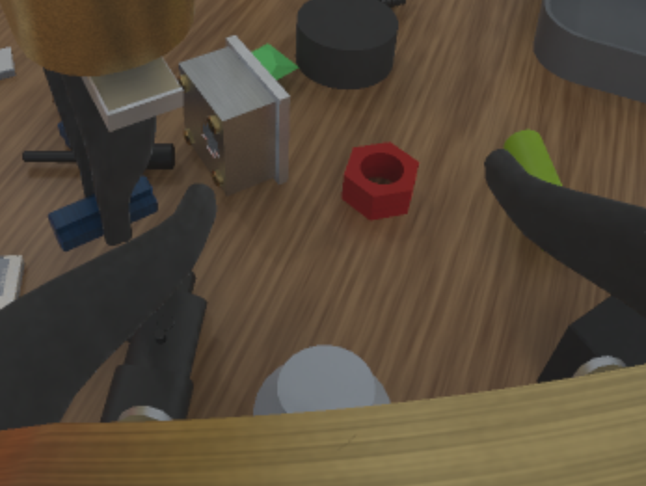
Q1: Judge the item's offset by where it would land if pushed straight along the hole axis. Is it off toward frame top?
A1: No

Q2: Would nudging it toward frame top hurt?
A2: No

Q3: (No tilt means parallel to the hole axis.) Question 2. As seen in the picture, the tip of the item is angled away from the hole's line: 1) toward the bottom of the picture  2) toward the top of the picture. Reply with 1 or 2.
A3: 2

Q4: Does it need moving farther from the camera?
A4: Yes.

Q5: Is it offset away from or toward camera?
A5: Toward
